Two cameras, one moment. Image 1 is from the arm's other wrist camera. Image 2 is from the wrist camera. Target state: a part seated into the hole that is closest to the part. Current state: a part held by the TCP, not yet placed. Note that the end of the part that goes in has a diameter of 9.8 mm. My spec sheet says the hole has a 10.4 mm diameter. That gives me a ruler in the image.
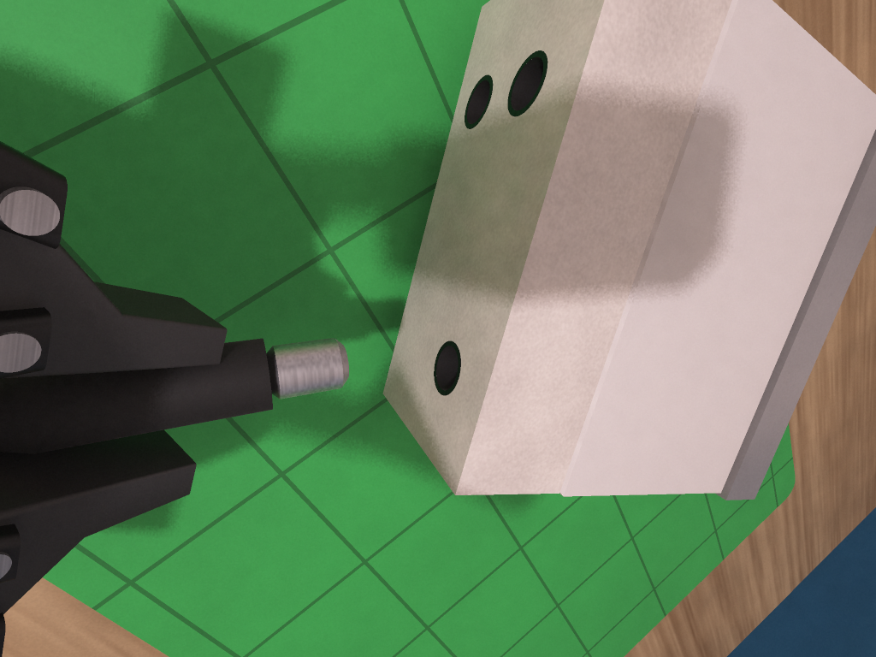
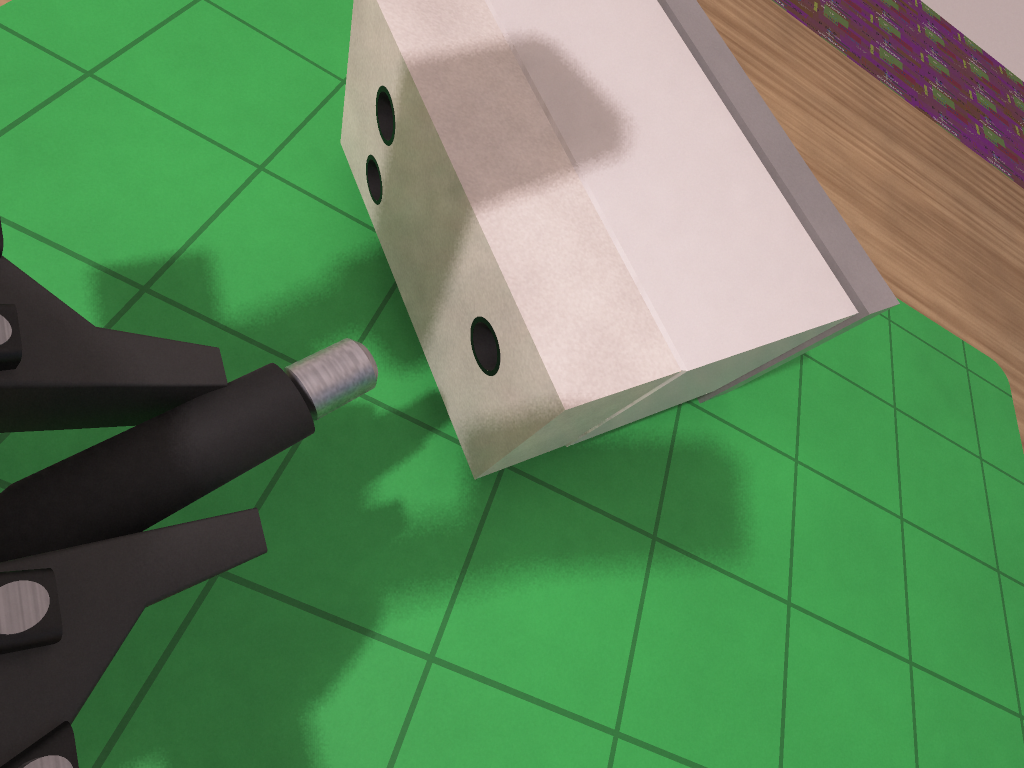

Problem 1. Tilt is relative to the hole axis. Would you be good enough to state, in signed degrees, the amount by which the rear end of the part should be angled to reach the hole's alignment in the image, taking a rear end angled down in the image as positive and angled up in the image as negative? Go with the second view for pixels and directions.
-14°

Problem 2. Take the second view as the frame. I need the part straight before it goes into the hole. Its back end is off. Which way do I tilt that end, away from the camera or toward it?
Away from the camera.

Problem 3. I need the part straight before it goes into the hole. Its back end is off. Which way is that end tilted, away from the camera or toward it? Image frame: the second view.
Toward the camera.

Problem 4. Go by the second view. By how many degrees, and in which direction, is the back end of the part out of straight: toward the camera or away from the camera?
8°, toward the camera

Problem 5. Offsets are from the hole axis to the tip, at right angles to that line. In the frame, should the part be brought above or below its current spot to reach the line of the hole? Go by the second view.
Below

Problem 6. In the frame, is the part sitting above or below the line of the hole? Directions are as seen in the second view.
Above

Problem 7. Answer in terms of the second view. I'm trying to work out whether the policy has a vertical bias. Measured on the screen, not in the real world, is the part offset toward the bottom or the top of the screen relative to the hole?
Top

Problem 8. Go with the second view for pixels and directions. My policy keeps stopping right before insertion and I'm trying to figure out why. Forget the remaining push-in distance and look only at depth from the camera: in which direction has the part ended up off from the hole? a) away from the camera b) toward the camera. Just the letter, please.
b
